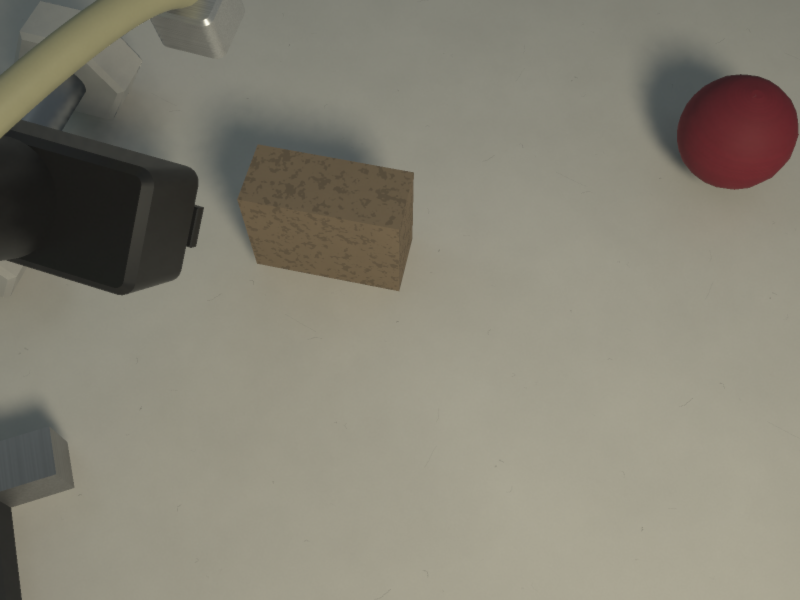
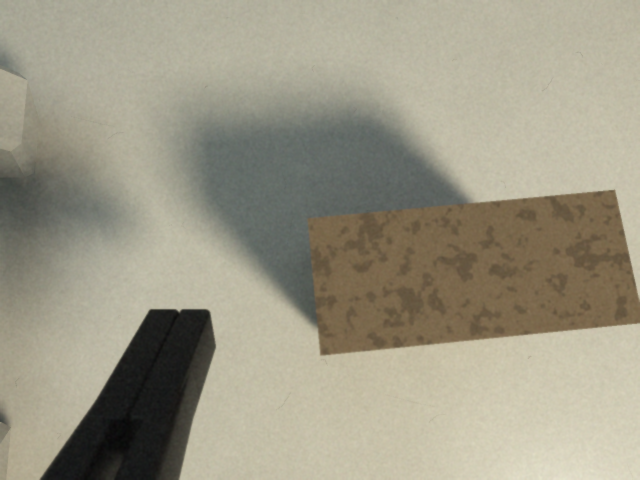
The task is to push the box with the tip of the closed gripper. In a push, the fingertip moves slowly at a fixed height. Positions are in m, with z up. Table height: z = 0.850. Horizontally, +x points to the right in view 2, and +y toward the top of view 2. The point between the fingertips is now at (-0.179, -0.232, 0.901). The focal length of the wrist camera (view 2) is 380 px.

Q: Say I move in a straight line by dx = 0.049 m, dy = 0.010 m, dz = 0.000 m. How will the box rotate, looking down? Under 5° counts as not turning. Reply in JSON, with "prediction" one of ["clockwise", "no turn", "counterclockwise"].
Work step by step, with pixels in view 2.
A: The push goes from (183, 328) to (354, 293).
In view 2, it goes mostly right.
The center of mass is at (434, 276). Projected to the push's height, it's at (454, 273).
The push's line passes through the center of mass.
Pushing right, through the center of mass, slides it with almost no turn.
Answer: {"prediction": "no turn"}
